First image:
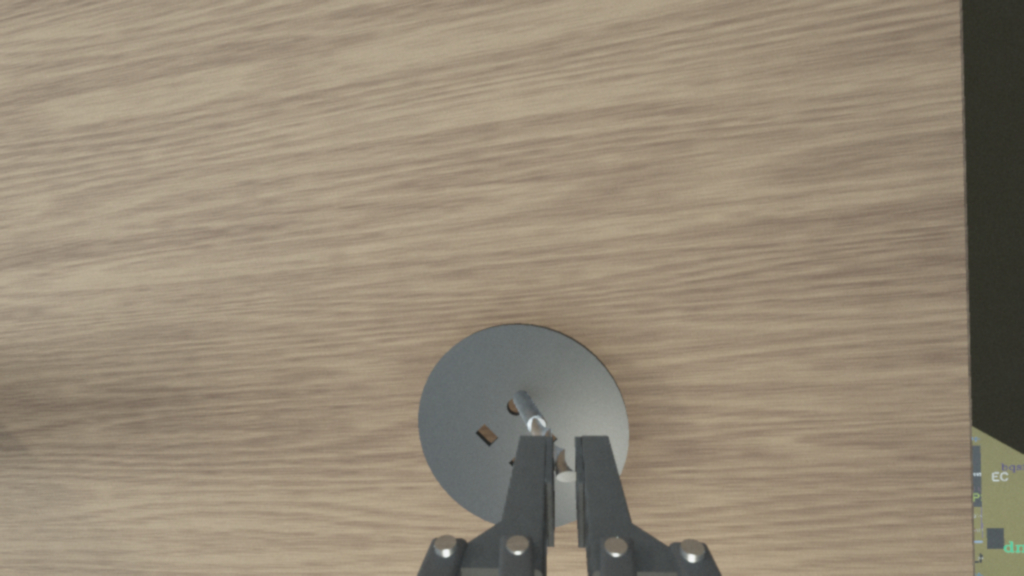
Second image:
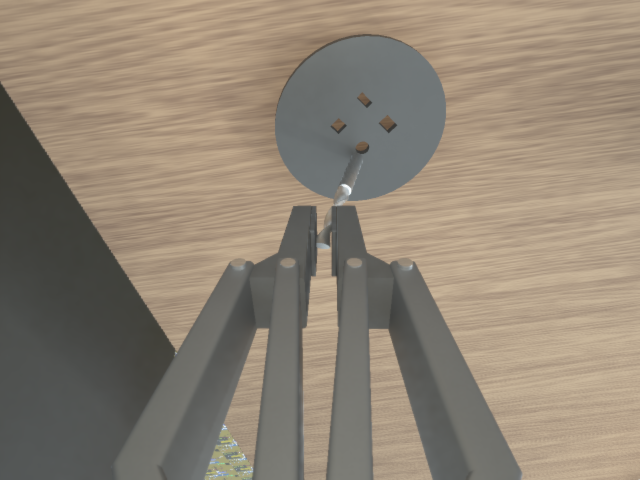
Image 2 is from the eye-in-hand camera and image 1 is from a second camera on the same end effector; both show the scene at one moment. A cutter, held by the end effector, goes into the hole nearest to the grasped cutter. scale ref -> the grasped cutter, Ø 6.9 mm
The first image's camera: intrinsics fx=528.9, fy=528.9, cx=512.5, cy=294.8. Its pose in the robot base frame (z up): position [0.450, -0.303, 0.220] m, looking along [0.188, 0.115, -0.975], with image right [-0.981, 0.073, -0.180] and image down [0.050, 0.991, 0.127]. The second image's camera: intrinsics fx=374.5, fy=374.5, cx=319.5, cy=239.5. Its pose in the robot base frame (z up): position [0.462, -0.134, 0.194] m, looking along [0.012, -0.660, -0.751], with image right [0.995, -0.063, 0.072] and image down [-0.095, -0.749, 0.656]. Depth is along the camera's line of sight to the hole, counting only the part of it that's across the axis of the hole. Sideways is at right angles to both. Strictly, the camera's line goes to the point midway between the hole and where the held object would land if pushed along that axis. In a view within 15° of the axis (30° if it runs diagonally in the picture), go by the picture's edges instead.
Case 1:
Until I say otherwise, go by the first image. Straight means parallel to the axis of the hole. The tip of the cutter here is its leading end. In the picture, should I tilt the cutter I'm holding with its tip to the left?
No
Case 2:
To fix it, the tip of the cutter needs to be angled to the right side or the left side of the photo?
It needs to be angled to the right side.
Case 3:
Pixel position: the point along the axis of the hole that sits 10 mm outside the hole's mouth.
x=511, y=415
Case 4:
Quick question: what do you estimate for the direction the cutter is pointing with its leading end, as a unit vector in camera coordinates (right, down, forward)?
[-0.16, -0.11, 0.98]
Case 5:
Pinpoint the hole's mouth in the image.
x=515, y=407
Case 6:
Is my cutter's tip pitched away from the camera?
Yes.
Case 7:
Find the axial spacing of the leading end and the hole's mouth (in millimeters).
2.2
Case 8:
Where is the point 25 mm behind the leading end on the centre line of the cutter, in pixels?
x=533, y=418
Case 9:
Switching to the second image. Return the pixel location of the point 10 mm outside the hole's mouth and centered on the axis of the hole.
x=365, y=157
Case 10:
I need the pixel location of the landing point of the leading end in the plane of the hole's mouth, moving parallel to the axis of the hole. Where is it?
x=356, y=156
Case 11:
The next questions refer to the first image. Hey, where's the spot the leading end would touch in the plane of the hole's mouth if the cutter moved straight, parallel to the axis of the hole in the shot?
x=521, y=396
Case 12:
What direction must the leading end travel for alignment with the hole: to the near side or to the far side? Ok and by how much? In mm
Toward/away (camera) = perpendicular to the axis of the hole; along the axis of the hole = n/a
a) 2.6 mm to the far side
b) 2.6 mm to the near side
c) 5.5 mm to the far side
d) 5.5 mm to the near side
c
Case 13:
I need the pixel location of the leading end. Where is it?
x=520, y=398
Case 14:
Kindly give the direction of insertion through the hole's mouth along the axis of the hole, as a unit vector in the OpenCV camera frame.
[0.18, -0.13, 0.98]
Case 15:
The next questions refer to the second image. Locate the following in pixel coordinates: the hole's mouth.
x=362, y=147
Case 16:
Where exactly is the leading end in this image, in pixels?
x=357, y=158
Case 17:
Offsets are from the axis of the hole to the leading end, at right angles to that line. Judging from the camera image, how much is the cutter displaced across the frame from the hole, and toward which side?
4.1 mm toward the left
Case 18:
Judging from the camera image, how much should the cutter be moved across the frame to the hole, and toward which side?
4.1 mm toward the right
